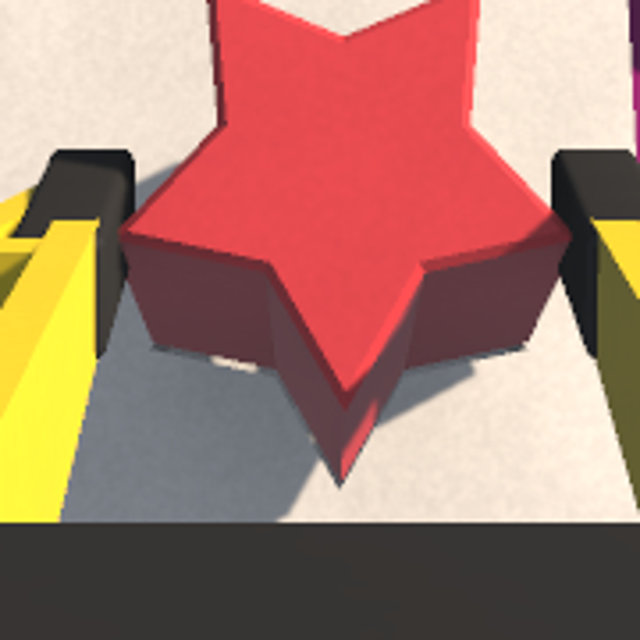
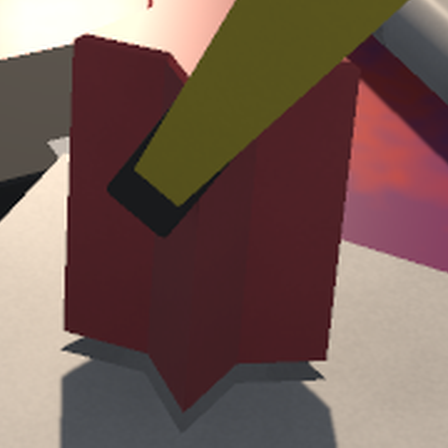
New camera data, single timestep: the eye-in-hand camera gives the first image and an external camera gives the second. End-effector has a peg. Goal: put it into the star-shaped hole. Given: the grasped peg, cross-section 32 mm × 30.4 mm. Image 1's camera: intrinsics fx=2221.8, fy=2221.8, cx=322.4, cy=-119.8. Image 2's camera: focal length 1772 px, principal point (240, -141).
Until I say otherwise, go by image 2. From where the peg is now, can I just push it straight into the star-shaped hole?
Yes. It's lined up and straight, so slide it straight in.
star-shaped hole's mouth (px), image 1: (338, 288)
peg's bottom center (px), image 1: (339, 283)
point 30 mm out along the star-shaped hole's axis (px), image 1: (341, 209)
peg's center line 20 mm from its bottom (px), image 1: (341, 233)
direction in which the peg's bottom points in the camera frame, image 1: [0.00, 0.37, 0.93]
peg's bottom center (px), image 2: (198, 321)
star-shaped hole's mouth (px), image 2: (197, 335)
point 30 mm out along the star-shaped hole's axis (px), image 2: (212, 132)
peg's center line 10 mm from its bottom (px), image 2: (203, 256)
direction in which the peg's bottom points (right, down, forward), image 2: [-0.07, 0.90, 0.42]
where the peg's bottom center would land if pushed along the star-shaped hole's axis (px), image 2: (197, 335)
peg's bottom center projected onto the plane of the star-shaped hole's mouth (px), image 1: (339, 288)
